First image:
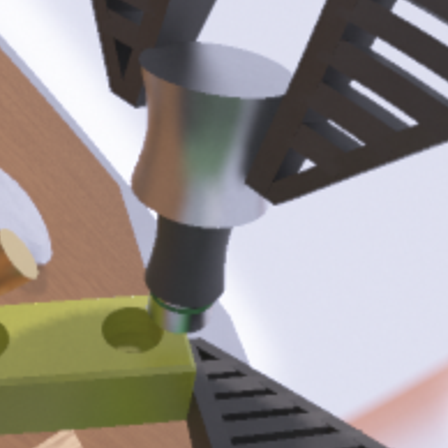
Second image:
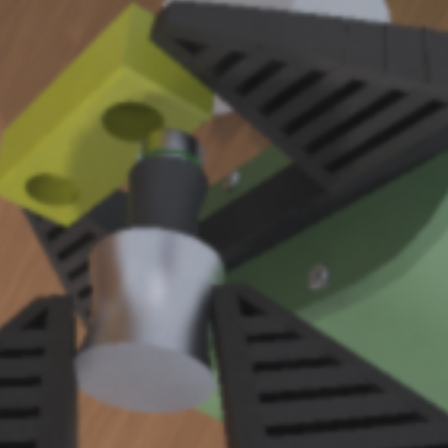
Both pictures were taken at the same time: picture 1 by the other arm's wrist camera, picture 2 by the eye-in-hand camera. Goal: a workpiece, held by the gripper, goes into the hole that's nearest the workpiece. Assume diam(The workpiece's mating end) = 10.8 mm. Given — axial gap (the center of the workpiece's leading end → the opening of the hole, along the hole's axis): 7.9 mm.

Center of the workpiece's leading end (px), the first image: [179, 312]
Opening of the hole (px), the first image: [132, 329]
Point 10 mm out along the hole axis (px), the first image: [135, 288]
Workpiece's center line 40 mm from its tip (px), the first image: [216, 81]
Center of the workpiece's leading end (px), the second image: [172, 150]
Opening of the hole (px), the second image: [133, 122]
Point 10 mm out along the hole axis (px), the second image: [126, 168]
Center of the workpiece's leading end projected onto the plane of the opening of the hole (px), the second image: [175, 113]
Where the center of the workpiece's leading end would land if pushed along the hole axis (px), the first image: [174, 343]

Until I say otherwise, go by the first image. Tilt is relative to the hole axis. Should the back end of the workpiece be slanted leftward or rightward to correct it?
It should be slanted leftward.

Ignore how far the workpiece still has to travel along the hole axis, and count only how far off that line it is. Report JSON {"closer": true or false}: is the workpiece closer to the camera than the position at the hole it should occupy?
{"closer": true}

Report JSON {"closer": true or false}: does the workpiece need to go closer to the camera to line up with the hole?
{"closer": false}

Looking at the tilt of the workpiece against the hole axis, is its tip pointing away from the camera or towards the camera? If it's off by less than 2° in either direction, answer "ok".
Towards

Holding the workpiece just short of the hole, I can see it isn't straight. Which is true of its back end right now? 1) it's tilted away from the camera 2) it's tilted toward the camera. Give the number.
1

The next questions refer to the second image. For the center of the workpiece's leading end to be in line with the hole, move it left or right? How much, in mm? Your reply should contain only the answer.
Left, 7.0 mm

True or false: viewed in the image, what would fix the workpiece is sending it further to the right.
False
